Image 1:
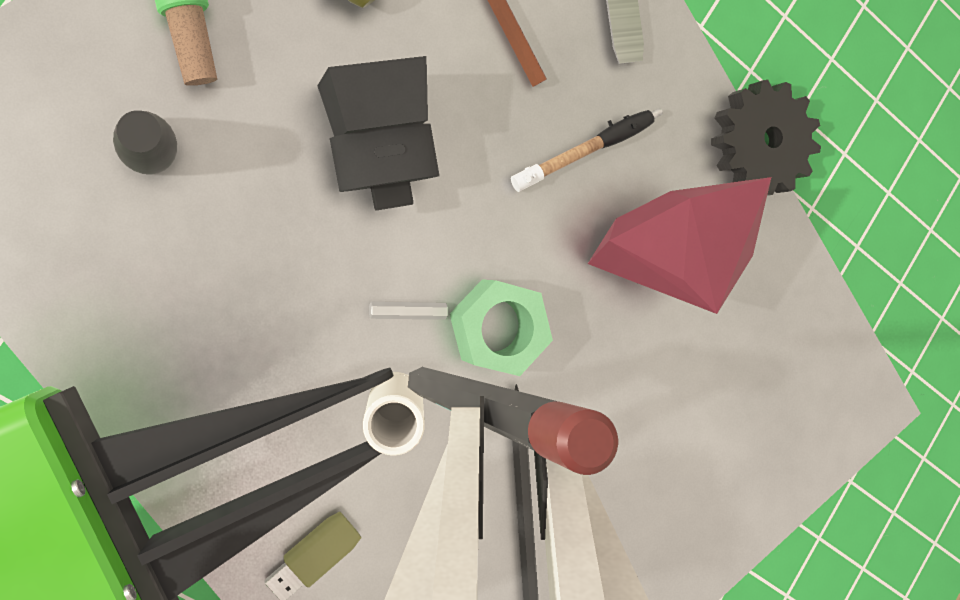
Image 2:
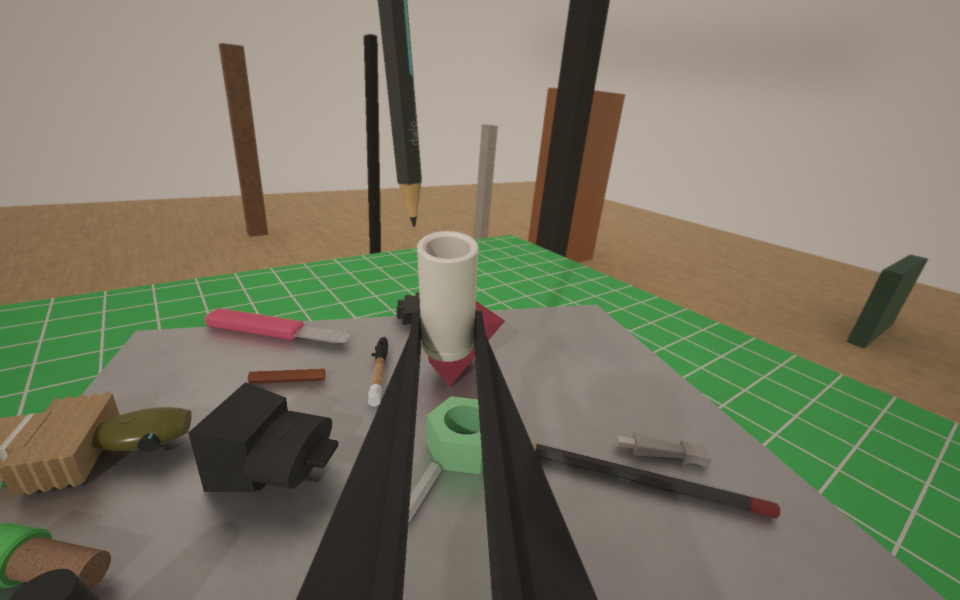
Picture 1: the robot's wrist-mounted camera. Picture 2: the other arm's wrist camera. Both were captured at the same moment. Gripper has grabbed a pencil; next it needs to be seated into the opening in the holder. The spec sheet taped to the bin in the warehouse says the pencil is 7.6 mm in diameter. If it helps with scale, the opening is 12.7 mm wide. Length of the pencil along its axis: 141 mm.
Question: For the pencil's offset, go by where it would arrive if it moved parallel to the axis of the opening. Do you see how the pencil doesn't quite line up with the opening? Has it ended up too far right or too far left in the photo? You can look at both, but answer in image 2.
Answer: It's ended up too far left.

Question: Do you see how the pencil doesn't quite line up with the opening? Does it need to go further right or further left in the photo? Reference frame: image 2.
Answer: It needs to go further right.

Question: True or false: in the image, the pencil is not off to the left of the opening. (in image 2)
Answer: False

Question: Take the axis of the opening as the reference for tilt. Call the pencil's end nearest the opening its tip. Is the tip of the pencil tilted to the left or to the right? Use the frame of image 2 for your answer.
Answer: The tip is tilted to the right.

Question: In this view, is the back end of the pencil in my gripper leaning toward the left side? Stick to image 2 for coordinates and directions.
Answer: Yes

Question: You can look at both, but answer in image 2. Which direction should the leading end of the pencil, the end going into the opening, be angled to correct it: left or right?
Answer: left

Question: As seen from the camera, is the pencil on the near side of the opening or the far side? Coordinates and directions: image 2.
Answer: far

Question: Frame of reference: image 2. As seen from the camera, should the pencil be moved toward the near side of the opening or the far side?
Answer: near

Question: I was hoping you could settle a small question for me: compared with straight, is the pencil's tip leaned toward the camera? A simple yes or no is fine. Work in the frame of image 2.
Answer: Yes

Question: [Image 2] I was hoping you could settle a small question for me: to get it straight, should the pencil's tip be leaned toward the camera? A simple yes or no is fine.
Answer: No
